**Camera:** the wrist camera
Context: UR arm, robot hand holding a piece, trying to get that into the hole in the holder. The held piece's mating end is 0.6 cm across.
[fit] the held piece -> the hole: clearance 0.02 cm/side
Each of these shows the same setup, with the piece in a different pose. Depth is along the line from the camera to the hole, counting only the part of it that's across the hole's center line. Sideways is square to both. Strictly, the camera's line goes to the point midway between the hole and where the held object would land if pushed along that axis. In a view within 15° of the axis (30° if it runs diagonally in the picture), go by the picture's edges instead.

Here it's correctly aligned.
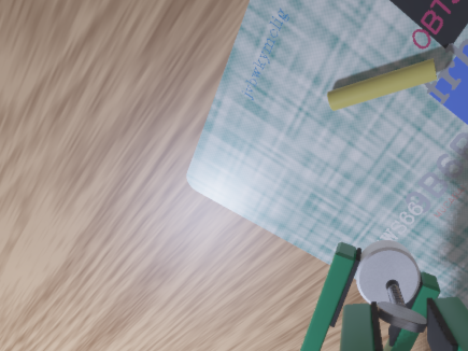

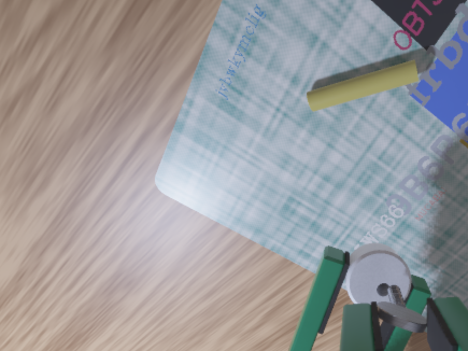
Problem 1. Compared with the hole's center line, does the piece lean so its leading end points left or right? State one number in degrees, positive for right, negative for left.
+5
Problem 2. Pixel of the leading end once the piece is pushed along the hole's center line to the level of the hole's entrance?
(392, 288)

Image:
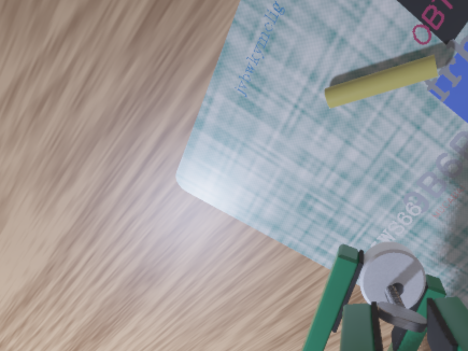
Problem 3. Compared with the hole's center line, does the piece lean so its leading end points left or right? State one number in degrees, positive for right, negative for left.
-1
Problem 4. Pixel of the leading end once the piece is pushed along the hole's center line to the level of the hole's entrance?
(390, 290)

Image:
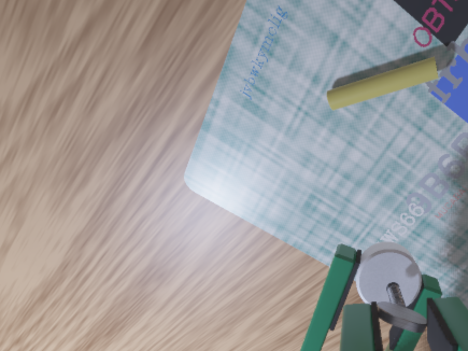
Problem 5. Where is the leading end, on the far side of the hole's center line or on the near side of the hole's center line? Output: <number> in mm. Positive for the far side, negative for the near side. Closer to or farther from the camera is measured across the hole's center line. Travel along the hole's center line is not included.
+0.1
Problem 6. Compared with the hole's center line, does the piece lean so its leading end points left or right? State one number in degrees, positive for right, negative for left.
0
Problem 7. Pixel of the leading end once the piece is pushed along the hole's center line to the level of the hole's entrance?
(393, 288)

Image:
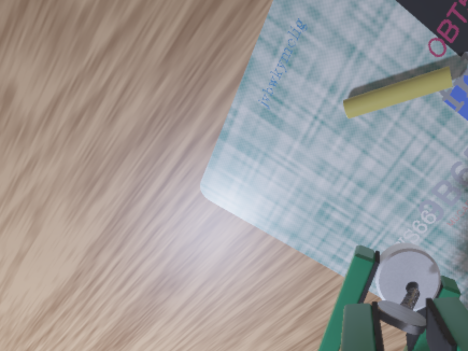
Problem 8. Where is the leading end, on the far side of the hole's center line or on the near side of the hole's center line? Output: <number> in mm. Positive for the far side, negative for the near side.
+1.3
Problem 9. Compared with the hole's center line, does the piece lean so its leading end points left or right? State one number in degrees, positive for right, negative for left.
+15
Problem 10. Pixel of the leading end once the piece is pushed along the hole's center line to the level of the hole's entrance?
(412, 291)

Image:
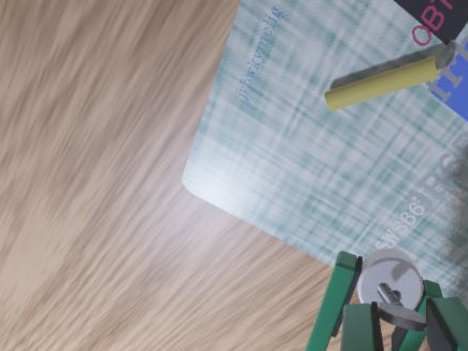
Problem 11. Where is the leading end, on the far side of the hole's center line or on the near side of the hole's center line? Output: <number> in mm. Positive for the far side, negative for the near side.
-6.0
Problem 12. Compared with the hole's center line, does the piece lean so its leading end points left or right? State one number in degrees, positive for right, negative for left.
-9
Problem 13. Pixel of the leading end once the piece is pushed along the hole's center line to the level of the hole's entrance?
(382, 287)
